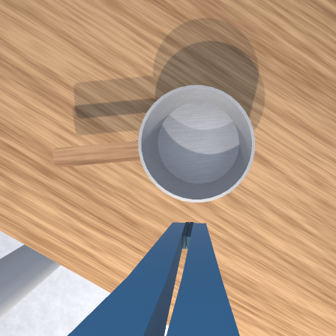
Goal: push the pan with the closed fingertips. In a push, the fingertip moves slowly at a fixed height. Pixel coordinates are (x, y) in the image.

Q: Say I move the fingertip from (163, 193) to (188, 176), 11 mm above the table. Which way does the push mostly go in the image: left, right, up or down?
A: right

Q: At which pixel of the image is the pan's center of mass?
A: (192, 144)

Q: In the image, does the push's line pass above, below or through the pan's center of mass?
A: Below it

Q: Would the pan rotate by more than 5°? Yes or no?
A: Yes
